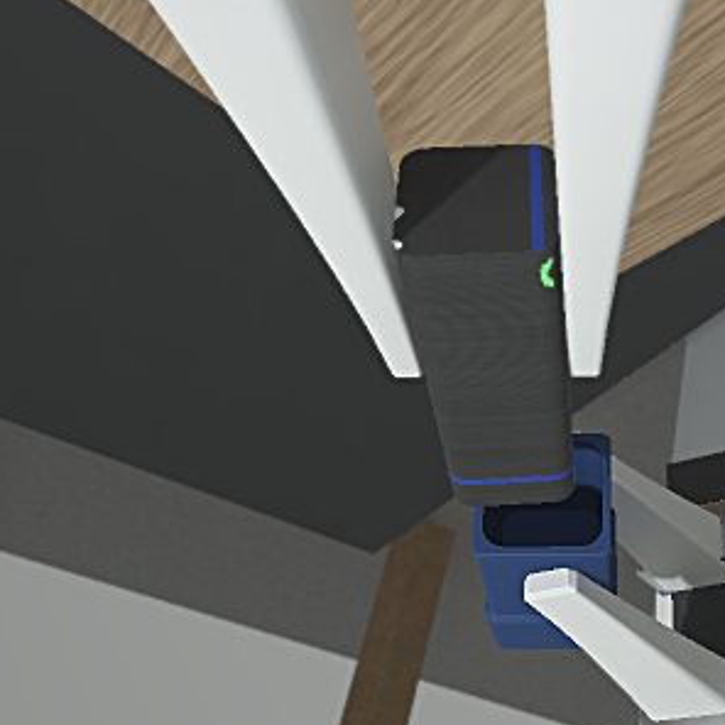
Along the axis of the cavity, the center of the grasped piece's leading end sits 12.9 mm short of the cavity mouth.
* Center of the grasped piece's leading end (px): [514, 454]
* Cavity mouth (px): [543, 492]
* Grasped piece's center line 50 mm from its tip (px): [486, 253]
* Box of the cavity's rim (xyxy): [481, 440, 602, 547]
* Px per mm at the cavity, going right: 5.1
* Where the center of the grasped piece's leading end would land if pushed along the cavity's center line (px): [519, 485]
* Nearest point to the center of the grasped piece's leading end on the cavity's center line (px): [539, 461]

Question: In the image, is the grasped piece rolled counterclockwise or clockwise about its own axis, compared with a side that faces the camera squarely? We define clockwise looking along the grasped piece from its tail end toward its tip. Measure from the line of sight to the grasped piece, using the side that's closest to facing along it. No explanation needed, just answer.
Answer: Clockwise

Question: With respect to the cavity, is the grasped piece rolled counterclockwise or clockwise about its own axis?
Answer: Counterclockwise

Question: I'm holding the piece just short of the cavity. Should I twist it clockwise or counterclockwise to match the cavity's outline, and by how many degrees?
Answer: Clockwise, 3 degrees.

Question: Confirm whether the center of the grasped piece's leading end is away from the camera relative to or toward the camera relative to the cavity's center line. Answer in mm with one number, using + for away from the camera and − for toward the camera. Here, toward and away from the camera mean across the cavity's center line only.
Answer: 2

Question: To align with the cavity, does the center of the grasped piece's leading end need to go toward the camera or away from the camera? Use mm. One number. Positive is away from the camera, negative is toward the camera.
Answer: -2

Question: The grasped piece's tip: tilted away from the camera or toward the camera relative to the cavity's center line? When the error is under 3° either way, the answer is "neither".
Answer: Toward

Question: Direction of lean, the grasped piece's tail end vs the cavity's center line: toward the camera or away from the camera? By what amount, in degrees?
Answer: Away, 7°

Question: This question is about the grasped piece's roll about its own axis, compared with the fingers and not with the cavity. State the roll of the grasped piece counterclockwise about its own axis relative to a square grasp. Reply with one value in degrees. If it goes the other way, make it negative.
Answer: 3

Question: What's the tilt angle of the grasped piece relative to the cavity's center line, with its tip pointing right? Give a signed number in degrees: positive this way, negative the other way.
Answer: -1
